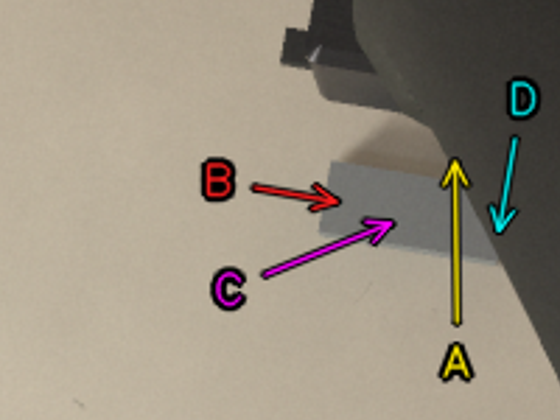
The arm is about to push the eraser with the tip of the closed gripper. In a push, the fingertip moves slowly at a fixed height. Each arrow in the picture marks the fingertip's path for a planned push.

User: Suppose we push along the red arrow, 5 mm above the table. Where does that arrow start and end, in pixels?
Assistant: From (254, 187) to (335, 201)

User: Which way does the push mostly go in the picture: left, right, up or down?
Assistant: right

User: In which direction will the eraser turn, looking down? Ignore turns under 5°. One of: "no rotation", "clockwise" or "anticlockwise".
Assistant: no rotation
